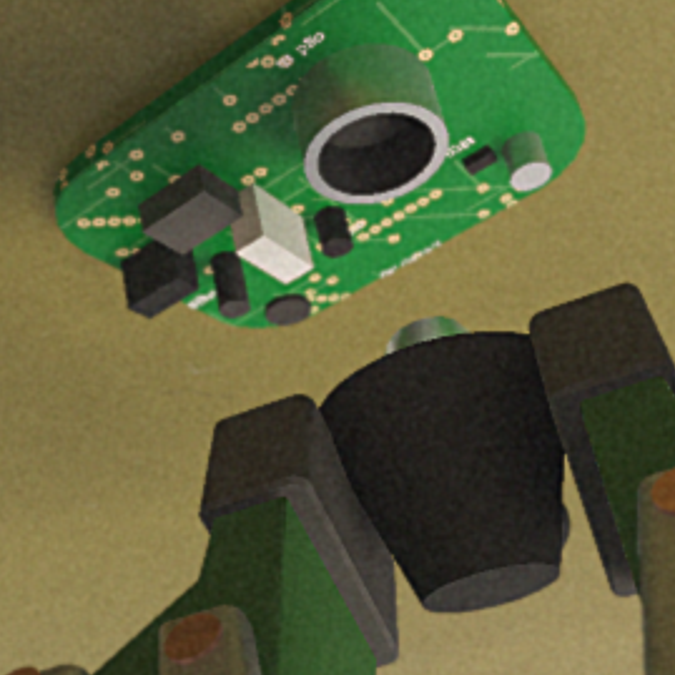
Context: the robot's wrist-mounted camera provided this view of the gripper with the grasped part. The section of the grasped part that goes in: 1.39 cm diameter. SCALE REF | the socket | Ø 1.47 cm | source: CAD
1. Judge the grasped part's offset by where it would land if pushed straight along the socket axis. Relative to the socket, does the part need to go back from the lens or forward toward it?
Back from the lens, 4.9 mm.

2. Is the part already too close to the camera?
Yes
